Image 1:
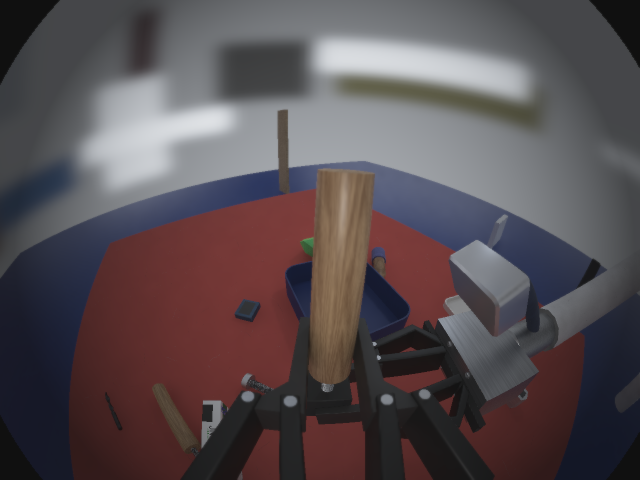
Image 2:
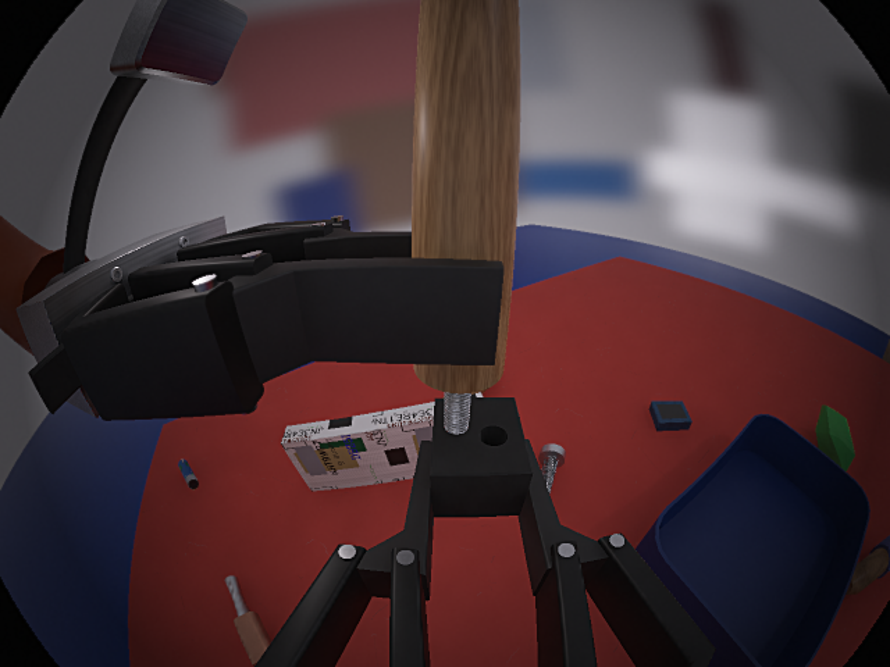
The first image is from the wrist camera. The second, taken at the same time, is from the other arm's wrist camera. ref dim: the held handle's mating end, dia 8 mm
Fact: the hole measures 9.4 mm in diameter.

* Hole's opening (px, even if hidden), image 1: [326, 376]
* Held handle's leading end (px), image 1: [327, 387]
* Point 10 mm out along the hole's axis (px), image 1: [326, 368]
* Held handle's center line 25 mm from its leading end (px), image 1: [329, 365]
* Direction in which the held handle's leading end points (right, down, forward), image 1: [-0.05, 0.92, 0.40]
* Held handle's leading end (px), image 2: [456, 426]
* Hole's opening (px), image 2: [493, 435]
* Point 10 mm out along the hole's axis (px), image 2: [496, 413]
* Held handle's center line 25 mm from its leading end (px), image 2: [459, 360]
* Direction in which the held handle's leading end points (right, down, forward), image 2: [-0.02, 0.86, 0.52]
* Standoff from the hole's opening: 4.6 mm
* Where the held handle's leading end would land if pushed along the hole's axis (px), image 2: [456, 436]
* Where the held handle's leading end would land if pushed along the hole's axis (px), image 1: [327, 390]
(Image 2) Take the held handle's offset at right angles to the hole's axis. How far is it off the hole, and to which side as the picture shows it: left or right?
12.2 mm to the left
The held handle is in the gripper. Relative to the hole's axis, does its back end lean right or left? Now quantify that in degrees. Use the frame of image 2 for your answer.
1.3° right
